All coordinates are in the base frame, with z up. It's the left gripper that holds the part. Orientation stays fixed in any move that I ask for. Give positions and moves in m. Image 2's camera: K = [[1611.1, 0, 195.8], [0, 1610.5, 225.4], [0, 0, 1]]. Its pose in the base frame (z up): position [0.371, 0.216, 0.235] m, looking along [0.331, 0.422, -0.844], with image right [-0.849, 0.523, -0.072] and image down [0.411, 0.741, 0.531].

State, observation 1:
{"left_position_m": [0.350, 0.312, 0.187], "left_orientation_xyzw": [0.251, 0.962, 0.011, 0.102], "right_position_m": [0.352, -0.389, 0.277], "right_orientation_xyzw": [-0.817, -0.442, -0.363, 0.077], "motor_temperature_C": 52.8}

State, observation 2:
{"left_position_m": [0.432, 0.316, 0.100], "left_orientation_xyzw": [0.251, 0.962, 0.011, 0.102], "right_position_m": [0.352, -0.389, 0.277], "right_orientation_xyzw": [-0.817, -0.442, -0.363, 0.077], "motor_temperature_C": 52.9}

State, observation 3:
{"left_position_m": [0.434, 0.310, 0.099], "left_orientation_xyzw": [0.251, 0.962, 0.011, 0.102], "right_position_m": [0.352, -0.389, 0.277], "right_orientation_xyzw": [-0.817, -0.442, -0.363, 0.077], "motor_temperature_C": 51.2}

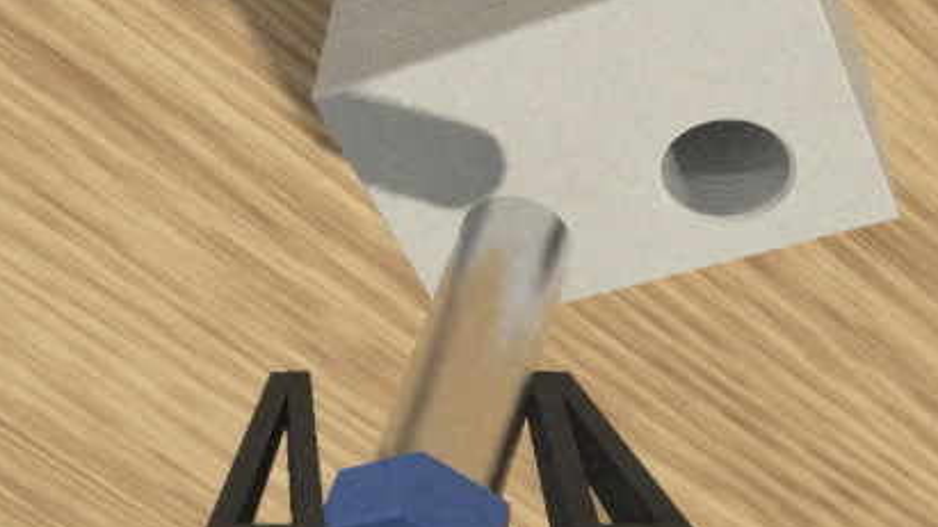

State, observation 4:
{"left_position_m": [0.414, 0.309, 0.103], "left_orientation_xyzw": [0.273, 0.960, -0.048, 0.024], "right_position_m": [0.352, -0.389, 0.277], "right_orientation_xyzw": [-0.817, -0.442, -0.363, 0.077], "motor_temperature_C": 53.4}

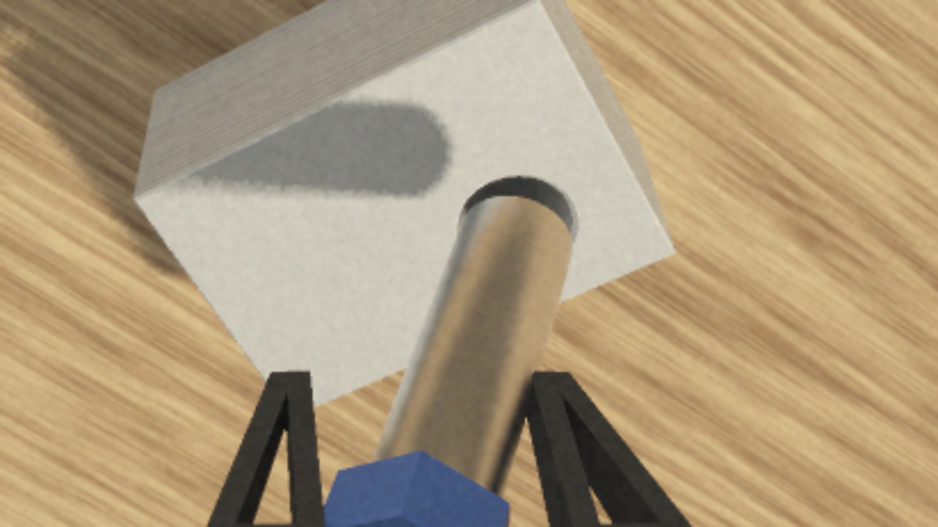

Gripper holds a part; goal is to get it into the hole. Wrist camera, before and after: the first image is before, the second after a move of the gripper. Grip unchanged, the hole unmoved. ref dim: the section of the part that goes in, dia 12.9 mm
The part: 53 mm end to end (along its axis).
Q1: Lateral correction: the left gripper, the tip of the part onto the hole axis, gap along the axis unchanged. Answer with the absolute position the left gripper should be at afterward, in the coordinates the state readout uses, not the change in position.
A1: [0.417, 0.317, 0.103]
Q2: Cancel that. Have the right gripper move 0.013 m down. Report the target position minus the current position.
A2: [0.000, 0.000, -0.013]
